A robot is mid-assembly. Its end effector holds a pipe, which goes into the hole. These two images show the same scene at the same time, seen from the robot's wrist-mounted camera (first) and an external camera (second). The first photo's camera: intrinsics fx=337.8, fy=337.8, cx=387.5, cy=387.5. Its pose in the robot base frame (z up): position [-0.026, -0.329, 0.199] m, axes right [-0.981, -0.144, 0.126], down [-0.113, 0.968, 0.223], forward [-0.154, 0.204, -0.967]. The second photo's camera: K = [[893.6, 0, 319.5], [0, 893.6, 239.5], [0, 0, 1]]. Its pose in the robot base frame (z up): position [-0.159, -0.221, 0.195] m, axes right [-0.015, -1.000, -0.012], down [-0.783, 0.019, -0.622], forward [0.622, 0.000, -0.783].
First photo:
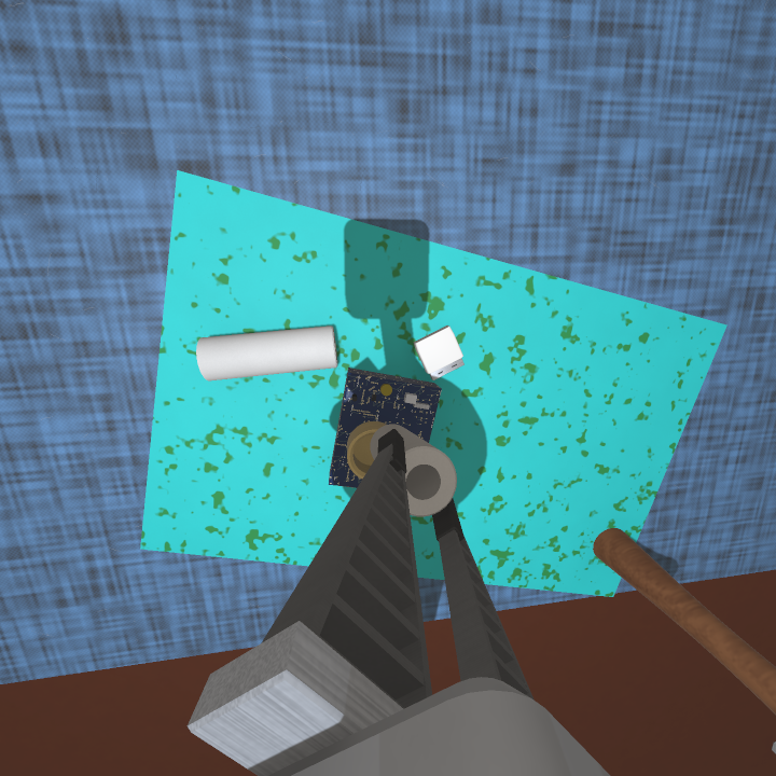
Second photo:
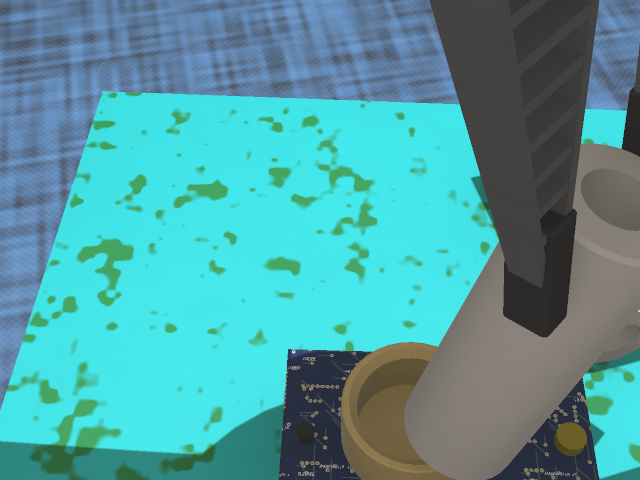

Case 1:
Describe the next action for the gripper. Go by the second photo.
Swing the pipe's back end 12.0° left and 4.4° toward the camera, pivoting on its tip. Move the pipe 11.5 mm left and 5.9 mm away from the camera. Then guide it straight in.
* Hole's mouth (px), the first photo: (375, 456)
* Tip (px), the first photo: (392, 446)
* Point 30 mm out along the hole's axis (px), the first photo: (380, 479)
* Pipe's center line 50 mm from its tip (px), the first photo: (408, 464)
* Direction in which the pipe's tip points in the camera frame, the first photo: [-0.14, 0.00, 0.99]
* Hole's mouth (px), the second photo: (414, 403)
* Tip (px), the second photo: (460, 426)
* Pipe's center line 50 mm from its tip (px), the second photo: (547, 302)
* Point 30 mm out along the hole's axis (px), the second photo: (424, 336)
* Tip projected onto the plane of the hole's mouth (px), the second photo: (458, 435)
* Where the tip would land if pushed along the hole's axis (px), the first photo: (390, 443)

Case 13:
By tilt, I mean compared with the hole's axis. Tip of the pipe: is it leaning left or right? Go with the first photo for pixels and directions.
Left.

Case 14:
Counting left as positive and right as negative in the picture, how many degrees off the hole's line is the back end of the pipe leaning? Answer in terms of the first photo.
-4.0°

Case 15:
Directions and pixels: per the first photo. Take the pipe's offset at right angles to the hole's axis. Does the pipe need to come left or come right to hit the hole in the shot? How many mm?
Left, 11.7 mm

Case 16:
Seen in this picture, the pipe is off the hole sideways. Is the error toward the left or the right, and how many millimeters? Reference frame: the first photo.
Toward the right, 11.7 mm
